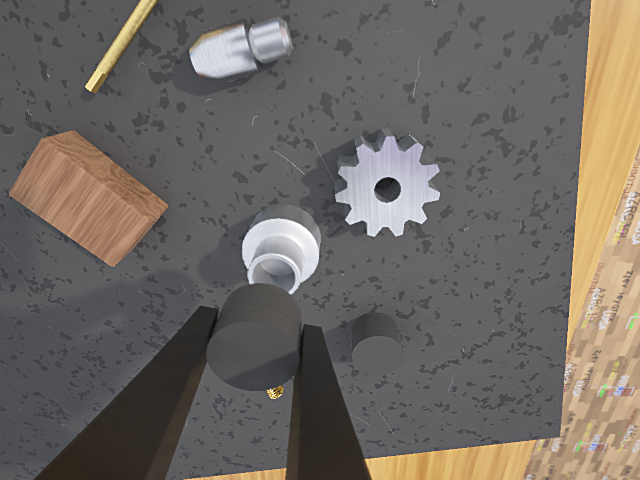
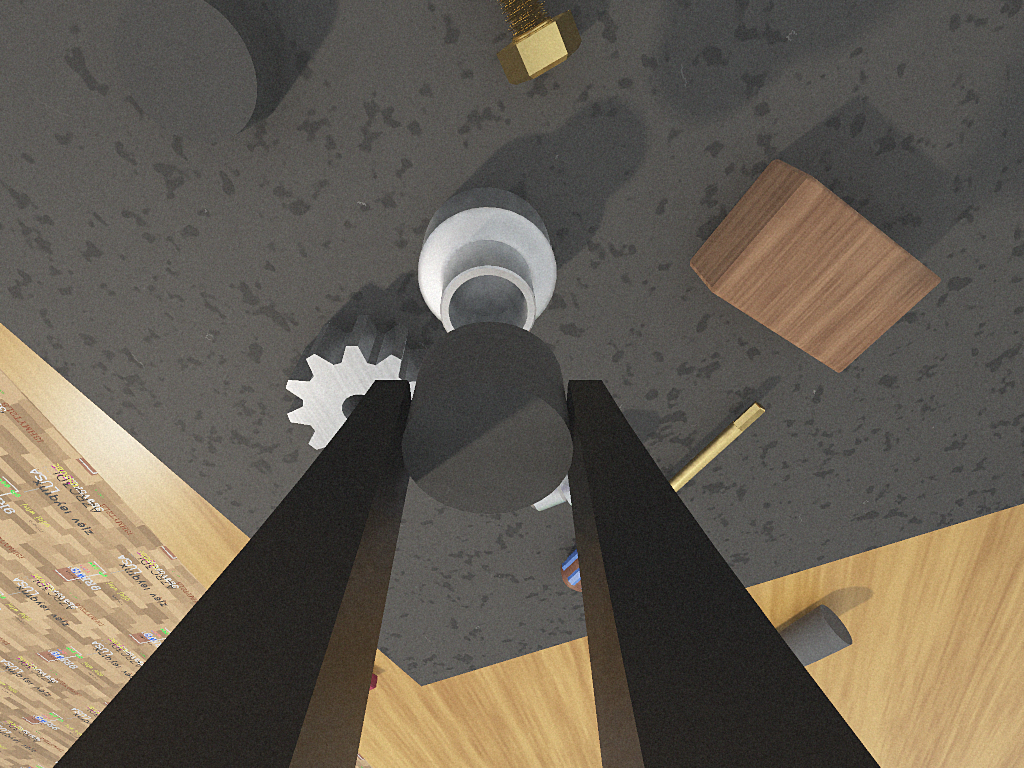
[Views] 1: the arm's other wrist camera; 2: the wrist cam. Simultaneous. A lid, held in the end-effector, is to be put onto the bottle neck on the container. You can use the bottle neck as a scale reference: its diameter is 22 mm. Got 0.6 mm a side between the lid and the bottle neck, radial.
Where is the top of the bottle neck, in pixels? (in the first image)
(273, 277)

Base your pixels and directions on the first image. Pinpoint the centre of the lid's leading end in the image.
(262, 315)

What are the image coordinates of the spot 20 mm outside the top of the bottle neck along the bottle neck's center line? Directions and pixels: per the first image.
(265, 307)

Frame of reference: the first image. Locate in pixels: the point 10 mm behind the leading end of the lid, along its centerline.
(258, 335)

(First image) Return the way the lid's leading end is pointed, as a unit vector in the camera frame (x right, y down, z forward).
[0.00, -0.45, 0.89]

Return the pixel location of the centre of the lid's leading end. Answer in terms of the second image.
(490, 385)

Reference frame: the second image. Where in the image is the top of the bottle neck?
(488, 312)

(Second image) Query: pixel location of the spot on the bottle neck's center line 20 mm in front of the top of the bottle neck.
(489, 357)

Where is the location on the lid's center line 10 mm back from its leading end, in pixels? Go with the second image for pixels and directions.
(489, 417)

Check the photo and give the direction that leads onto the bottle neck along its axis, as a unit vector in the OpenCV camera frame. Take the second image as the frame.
[-0.04, -0.57, 0.82]

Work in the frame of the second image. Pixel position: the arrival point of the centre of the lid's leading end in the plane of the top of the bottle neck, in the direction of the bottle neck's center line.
(488, 318)

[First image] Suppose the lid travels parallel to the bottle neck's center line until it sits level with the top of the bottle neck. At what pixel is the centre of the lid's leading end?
(274, 274)

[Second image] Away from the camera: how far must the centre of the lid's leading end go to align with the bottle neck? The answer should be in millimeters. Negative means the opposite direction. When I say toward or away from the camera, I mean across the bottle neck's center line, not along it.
-1.7

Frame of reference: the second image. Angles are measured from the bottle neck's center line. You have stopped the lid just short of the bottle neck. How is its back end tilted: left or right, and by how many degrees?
Left, 2°

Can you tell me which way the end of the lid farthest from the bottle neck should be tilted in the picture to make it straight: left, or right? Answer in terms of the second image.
Right
